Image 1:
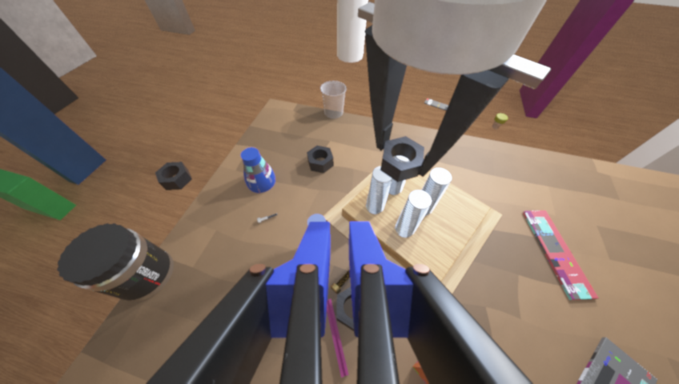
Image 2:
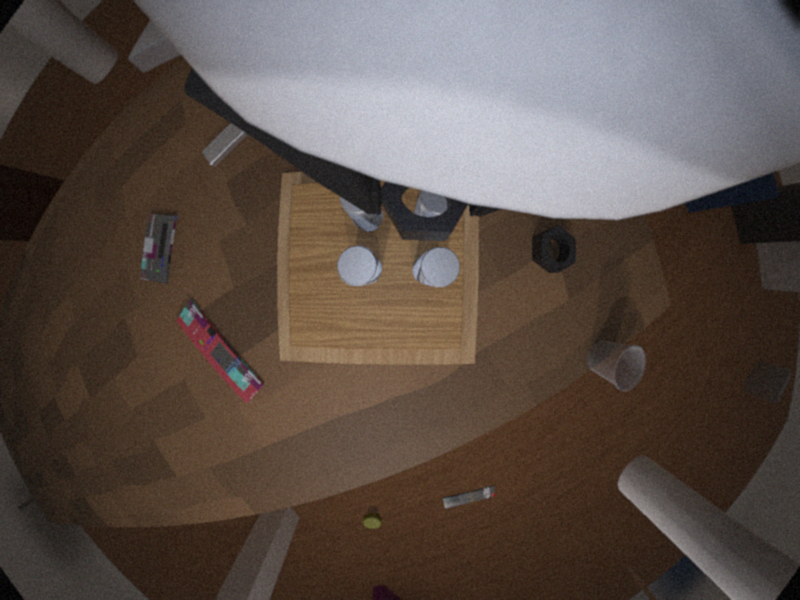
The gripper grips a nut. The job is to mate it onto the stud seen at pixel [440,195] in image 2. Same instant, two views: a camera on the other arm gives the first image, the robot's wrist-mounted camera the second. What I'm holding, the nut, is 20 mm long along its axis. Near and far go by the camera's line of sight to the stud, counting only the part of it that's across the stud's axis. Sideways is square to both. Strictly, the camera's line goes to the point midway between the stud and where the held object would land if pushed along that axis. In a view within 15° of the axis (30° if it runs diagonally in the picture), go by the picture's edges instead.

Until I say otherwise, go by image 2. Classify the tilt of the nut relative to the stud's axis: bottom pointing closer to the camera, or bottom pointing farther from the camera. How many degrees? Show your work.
Bottom at [424, 205]
20 mm back along its center line: [427, 191]
If it were straight, that would be at [428, 194]
The difference has a component of 2.3 px farther from the camera
At about 2.03 px/mm, that's 2.3 / 2.03 = 1.1 mm
Its back end leans asin(1.1 / 20) = 3° that way, so its bottom points closer to the camera
Final answer: 3° closer

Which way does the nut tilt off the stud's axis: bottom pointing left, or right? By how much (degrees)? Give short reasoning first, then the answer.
Bottom at [424, 205]
20 mm back along its center line: [427, 191]
If it were straight, that would be at [428, 194]
The difference has a component of 2.3 px left
At about 2.17 px/mm, that's 2.3 / 2.17 = 1.1 mm
Its back end leans asin(1.1 / 20) = 3° that way, so its bottom points right
Final answer: 3° right

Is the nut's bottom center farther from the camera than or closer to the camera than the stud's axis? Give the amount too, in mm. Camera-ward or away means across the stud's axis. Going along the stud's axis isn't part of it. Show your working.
Image 2: bottom at [424, 205], stud at [440, 195]
Image 1: bottom at [399, 165], stud at [382, 173]
Let g be the gap along the axis, d the offset away from image 2's camera, and s the offset to the right in image 2
s ≈ -5.9 mm
In image 2 it looks -8.8 mm out along the axis: 0.31 g + 0.95 d + 0.05 s = -8.8
In image 1 it looks 12.8 mm out along the axis: 0.65 g - 0.46 d + 0.61 s = 12.8
Solving: g = 15.3 mm, d = -14.0 mm
Final answer: 14.0 mm closer

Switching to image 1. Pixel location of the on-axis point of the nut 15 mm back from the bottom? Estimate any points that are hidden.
[402, 156]

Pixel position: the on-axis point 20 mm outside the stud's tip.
[385, 161]

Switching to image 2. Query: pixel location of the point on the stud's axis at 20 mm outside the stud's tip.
[446, 185]

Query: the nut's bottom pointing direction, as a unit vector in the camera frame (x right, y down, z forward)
[0.00, 0.00, 1.00]

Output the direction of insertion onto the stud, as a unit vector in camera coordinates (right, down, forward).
[-0.02, -0.07, 1.00]

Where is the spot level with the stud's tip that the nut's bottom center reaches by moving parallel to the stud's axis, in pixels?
[421, 211]

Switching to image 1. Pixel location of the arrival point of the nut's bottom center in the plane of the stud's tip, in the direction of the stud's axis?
[396, 174]
